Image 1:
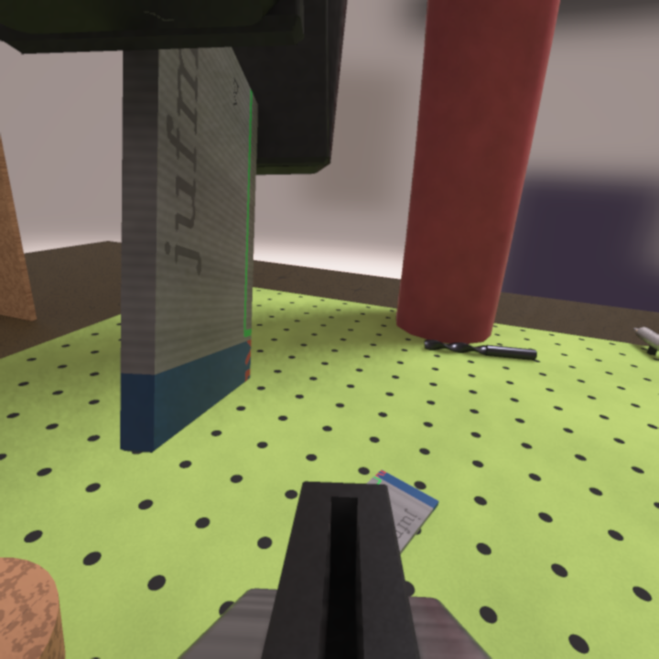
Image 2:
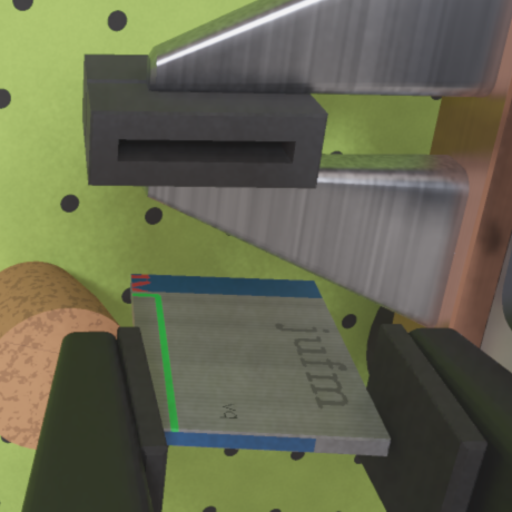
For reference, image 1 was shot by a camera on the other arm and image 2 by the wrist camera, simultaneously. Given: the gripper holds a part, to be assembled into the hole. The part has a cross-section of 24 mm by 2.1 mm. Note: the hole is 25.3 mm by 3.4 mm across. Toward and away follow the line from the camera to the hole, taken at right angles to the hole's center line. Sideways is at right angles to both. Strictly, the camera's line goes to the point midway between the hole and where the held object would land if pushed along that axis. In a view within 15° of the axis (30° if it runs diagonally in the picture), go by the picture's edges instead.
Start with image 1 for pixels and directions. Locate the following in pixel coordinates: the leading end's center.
x=206, y=404

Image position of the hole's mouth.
x=342, y=566

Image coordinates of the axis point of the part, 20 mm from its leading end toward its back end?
x=211, y=177

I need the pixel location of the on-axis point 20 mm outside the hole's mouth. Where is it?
x=347, y=358

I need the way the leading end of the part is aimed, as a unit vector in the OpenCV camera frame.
[-0.04, 1.00, 0.07]

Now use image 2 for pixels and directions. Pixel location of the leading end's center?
x=221, y=283

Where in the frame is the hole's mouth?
x=206, y=151

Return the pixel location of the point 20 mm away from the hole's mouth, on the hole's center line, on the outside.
x=232, y=211

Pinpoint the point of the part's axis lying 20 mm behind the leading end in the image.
x=245, y=371

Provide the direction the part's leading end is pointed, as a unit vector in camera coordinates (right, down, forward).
[0.06, -0.40, 0.92]

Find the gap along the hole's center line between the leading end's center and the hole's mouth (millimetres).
16

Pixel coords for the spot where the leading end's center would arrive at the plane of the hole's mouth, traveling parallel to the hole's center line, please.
x=202, y=230

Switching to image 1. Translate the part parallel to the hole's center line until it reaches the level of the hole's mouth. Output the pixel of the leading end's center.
x=209, y=564

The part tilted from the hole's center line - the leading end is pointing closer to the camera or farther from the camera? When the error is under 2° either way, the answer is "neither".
closer

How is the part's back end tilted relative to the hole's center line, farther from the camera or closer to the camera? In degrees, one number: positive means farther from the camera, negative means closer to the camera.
2.5

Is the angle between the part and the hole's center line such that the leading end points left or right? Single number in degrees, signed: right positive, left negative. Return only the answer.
-1.8

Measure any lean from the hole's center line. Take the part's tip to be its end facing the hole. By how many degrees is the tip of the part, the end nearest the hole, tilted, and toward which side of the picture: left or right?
1.8° to the left

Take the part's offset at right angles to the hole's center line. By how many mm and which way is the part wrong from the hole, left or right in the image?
13 mm left

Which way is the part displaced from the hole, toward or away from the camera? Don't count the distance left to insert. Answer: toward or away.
away

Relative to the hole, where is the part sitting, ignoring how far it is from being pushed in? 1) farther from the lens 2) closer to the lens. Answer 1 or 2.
1

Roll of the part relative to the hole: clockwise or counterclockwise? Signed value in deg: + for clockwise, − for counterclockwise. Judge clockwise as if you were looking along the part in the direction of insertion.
0.0

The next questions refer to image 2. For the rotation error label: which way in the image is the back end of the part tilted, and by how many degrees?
Left, 2.0°

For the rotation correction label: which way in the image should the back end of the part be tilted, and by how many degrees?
Right, 2.0°

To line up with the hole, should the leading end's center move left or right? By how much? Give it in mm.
5 mm right

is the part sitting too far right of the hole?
no

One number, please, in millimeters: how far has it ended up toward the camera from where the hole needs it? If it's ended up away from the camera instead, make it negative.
-12 mm
